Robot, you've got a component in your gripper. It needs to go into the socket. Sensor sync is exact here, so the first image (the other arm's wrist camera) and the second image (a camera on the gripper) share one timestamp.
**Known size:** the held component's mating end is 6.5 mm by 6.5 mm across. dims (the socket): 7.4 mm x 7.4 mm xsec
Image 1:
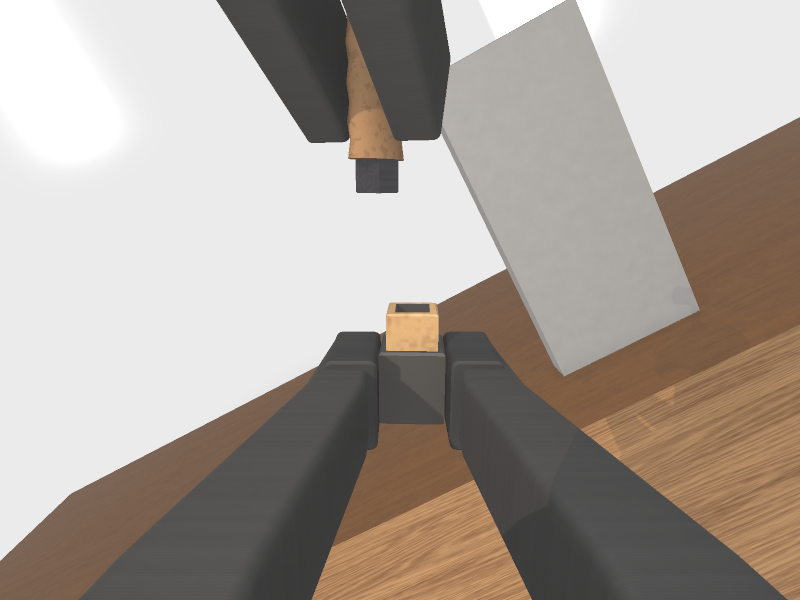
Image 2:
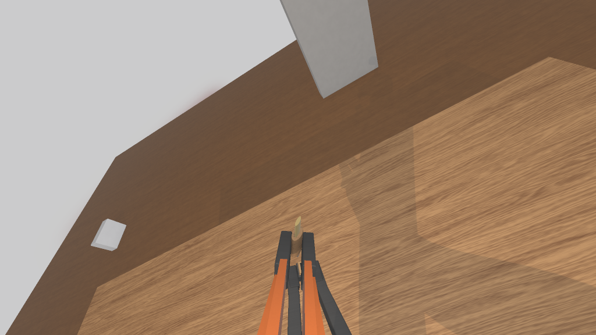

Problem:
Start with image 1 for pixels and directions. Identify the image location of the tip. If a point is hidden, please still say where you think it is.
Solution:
(377, 192)
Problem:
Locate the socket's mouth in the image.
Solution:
(412, 308)
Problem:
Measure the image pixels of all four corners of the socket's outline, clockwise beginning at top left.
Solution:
(396, 303), (429, 304), (430, 312), (394, 312)
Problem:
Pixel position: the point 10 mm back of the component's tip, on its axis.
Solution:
(376, 144)
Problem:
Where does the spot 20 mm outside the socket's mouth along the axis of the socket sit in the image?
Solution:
(413, 213)
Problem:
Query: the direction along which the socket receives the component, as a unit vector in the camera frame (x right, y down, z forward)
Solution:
[0.00, 0.97, 0.23]
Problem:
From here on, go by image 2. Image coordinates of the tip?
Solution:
(296, 252)
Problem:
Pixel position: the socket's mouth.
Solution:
(304, 266)
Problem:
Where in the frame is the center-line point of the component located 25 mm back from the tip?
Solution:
(296, 240)
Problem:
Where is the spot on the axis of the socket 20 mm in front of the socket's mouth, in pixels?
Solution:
(305, 258)
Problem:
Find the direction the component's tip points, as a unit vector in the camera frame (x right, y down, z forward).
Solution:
[-0.03, 0.71, 0.70]
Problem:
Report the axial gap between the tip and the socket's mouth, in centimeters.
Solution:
2.4
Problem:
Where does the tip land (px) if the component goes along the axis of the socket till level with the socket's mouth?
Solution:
(295, 262)
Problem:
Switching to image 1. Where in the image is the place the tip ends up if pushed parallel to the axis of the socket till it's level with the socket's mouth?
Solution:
(378, 302)
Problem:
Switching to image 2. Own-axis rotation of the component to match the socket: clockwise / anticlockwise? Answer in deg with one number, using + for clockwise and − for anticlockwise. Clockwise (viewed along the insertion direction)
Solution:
-35
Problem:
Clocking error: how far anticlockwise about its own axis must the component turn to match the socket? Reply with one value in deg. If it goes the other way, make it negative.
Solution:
35
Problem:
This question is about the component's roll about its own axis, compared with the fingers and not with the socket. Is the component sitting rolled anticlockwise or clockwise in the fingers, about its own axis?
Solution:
Clockwise
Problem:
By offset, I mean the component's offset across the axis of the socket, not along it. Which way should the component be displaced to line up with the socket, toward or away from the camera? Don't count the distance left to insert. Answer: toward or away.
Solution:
toward
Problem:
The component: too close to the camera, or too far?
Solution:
Too far
